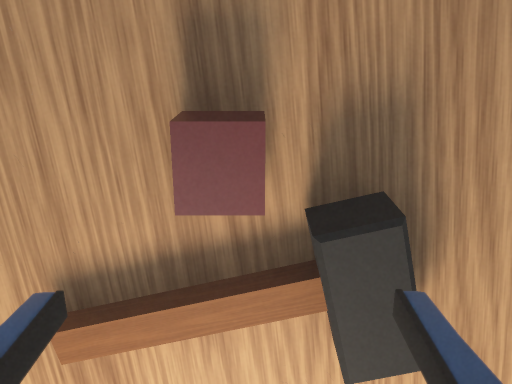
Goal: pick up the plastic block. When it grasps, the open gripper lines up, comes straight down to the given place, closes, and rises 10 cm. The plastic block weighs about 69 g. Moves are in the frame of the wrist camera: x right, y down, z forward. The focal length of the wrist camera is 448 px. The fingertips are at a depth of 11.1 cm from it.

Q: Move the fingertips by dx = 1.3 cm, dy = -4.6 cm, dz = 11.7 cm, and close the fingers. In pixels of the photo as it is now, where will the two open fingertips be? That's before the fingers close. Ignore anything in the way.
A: (189, 156) and (349, 155)

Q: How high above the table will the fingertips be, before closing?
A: 2.3 cm

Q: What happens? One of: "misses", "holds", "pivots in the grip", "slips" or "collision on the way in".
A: collision on the way in

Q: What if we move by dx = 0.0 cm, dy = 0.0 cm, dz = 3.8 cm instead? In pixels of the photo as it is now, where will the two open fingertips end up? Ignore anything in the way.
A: (114, 274) and (358, 273)

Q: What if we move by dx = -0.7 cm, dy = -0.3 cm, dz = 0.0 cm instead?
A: (38, 289) and (365, 288)
